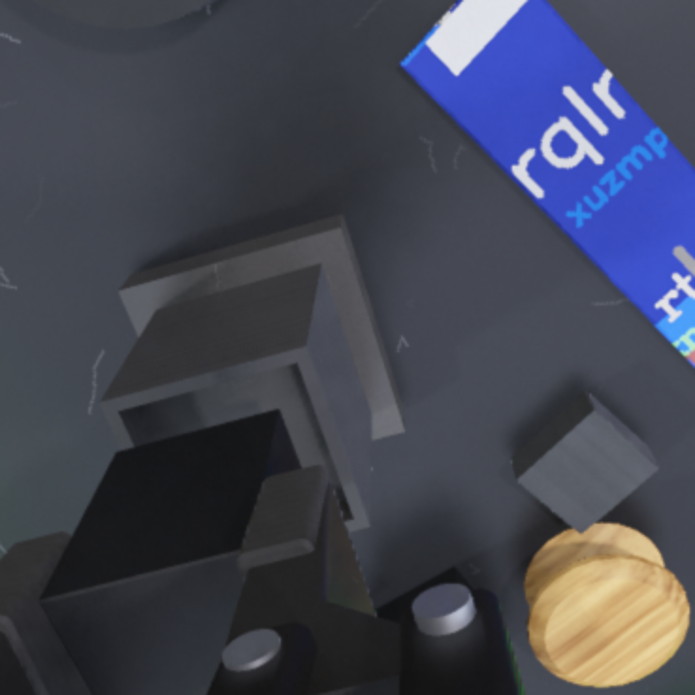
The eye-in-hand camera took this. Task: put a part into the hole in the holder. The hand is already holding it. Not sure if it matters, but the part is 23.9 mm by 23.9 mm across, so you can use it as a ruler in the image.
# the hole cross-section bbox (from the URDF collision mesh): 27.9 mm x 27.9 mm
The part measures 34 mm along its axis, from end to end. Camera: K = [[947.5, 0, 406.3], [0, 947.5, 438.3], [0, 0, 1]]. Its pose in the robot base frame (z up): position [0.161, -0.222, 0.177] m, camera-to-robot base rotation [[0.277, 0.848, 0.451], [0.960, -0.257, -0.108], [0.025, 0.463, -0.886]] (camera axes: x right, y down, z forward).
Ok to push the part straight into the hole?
Yes. It's lined up and straight, so slide it straight in.

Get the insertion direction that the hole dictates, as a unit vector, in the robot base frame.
[0.00, 0.00, -1.00]

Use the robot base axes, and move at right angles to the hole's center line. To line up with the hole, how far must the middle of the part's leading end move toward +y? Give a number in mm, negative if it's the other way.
0

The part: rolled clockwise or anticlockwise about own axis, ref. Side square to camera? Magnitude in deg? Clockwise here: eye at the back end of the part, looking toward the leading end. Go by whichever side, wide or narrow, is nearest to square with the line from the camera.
33 degrees anticlockwise

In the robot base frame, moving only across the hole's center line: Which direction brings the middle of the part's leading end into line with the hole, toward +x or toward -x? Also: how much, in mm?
0 mm

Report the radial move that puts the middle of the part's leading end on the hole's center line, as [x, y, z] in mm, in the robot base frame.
[0.2, 0.3, 0.0]

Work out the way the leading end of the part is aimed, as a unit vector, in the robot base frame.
[0.00, 0.00, -1.00]

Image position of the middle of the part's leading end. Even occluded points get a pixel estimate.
(227, 500)

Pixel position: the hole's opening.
(239, 467)

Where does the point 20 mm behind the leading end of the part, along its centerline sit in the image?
(205, 583)

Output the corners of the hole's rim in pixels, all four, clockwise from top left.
(117, 411), (297, 362), (354, 519), (188, 561)

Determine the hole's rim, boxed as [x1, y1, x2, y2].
[117, 362, 354, 561]

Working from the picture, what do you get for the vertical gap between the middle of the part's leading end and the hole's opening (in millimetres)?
10

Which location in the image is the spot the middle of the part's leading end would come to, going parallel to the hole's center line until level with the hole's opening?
(237, 466)

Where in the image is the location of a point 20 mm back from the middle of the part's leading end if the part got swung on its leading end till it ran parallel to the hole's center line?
(204, 584)

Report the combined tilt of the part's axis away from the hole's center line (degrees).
0
